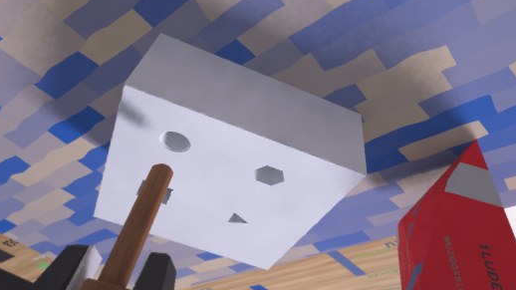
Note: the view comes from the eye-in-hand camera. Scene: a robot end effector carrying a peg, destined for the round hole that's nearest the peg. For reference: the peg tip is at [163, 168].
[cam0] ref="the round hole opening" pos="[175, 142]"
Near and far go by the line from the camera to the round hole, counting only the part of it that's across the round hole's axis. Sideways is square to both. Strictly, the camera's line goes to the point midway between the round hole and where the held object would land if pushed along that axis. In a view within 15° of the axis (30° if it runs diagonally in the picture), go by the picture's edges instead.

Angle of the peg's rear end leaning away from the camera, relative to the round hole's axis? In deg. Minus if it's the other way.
0

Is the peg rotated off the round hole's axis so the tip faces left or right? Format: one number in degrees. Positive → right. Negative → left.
0

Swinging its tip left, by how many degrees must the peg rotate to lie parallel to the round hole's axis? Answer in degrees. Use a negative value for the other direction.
0

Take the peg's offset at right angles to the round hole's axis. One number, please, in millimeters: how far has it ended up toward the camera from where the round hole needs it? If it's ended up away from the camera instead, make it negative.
-3 mm
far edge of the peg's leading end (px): [162, 171]
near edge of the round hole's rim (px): [178, 134]
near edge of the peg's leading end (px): [165, 164]
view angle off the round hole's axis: 55°
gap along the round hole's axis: 8 mm
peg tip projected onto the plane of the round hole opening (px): [172, 147]
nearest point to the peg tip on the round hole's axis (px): [165, 162]
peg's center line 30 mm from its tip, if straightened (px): [118, 268]
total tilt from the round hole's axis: 0°
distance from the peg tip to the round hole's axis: 3 mm
